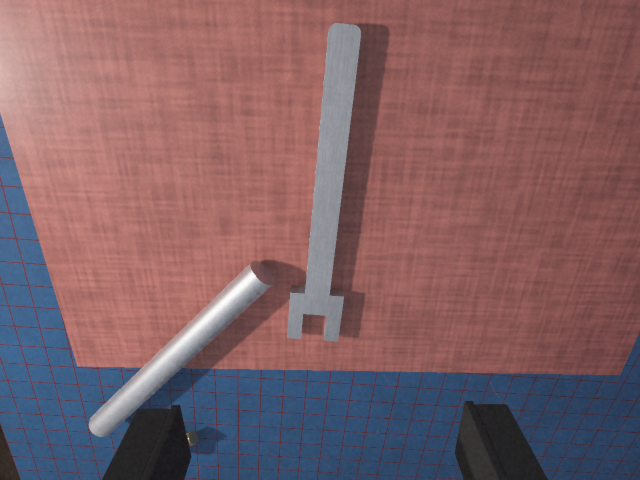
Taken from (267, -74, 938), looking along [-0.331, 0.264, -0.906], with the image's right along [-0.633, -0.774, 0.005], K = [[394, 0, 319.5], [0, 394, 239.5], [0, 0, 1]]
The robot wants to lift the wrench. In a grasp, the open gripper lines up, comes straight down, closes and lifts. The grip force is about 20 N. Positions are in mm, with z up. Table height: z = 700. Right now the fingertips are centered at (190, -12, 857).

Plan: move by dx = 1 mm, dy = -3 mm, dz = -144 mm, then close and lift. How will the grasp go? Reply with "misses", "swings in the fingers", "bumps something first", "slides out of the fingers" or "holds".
misses

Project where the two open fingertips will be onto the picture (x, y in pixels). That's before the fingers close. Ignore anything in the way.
(258, 228) and (387, 227)
